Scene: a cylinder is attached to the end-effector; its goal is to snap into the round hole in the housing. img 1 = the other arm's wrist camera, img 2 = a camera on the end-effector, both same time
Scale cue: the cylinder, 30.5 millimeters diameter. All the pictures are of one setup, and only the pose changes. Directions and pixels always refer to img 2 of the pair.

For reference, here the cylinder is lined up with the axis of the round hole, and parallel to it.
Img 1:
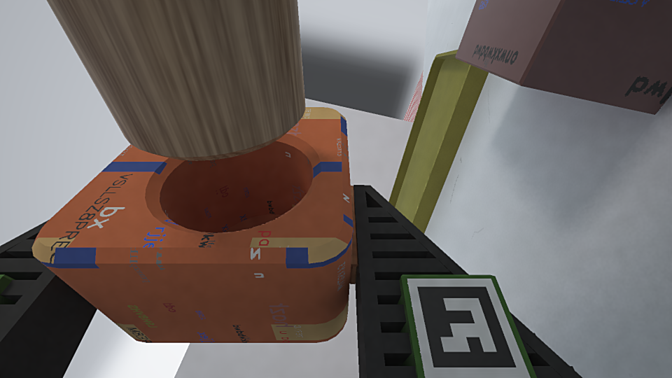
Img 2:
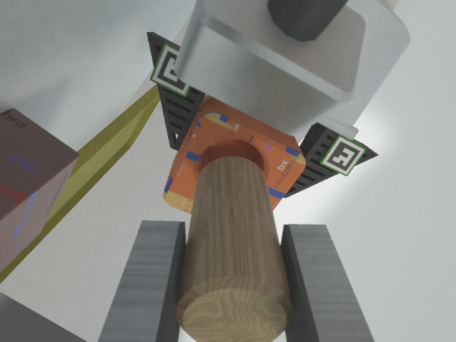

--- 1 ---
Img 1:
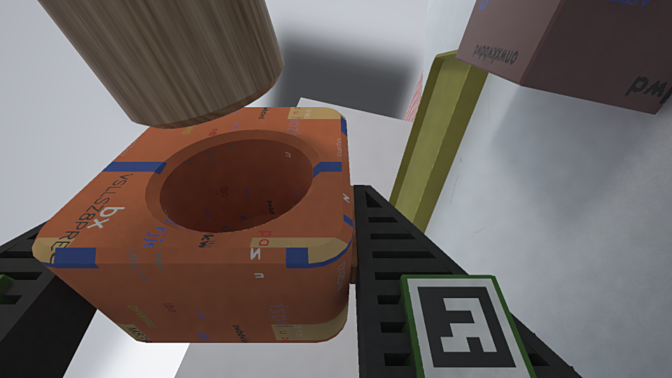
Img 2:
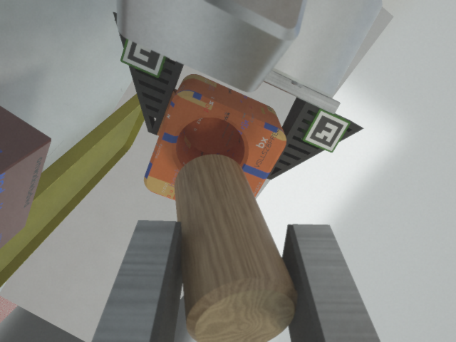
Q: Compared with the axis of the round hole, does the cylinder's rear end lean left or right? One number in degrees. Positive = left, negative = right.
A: -11
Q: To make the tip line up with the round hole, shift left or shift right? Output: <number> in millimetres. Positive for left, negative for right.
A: 1
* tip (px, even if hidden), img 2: [209, 182]
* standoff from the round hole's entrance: 14 mm

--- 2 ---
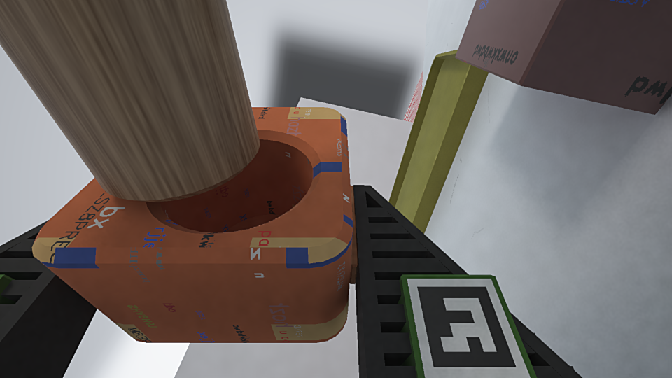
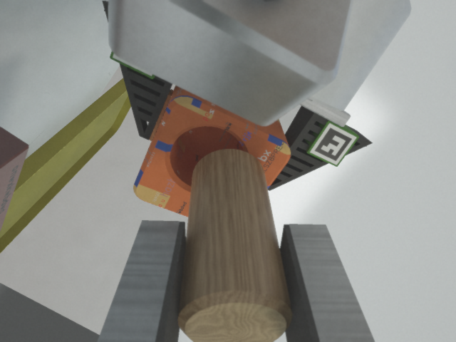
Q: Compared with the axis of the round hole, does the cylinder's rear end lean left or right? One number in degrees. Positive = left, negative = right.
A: -1
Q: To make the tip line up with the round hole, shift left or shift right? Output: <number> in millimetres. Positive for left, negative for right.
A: 9
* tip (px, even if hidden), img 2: [228, 176]
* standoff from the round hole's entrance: 1 mm

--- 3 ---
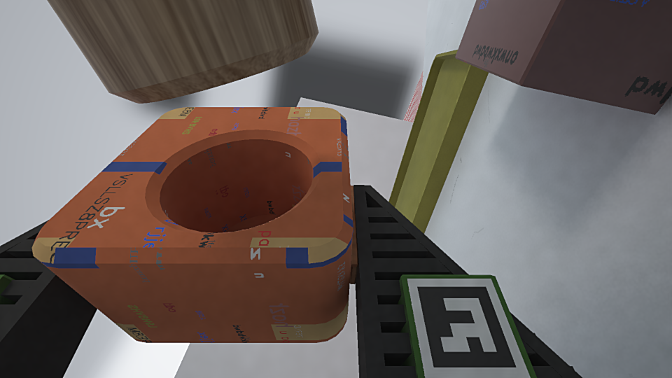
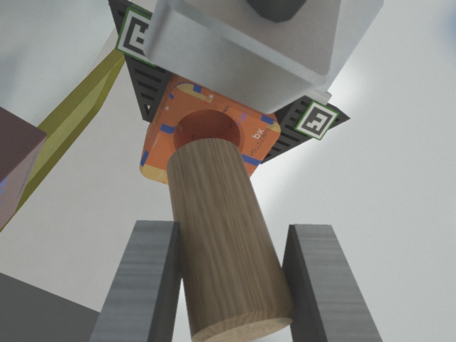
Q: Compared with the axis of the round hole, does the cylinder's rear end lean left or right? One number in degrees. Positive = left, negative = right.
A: -8
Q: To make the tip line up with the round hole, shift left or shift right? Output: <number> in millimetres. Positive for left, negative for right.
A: -2
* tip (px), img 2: [204, 161]
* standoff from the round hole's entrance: 21 mm

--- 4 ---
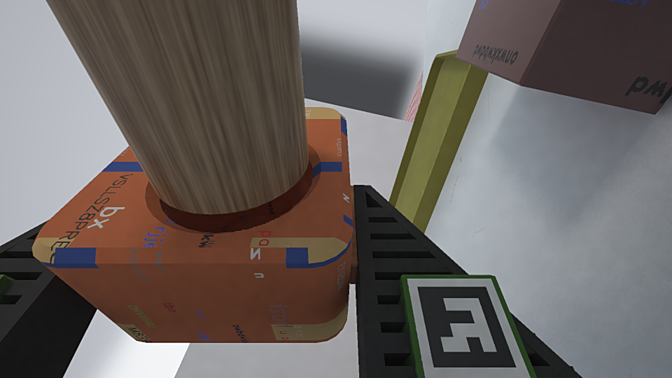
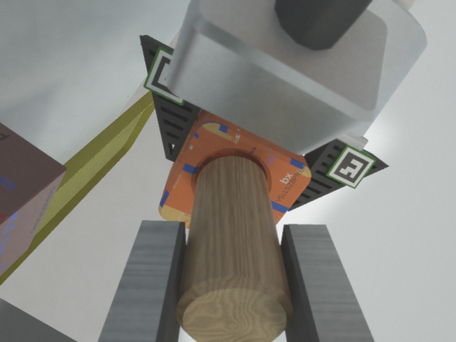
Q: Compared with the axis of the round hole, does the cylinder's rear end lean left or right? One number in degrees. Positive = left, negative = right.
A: 0
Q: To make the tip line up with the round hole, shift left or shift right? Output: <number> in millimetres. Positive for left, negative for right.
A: 0
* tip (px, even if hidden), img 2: [231, 184]
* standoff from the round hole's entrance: 0 mm

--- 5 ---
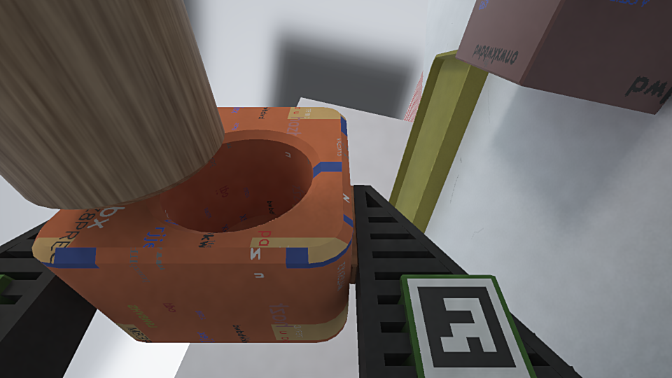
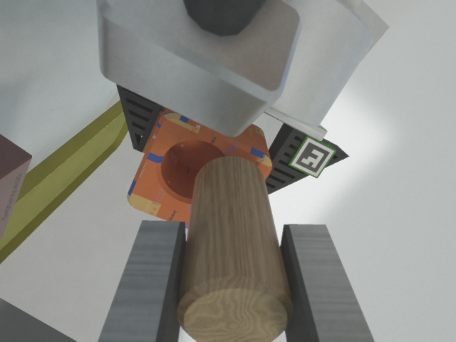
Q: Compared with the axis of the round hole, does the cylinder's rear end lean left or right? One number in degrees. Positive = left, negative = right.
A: -1
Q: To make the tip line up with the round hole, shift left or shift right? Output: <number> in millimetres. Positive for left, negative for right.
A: 16
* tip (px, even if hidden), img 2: [229, 184]
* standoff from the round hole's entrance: 7 mm
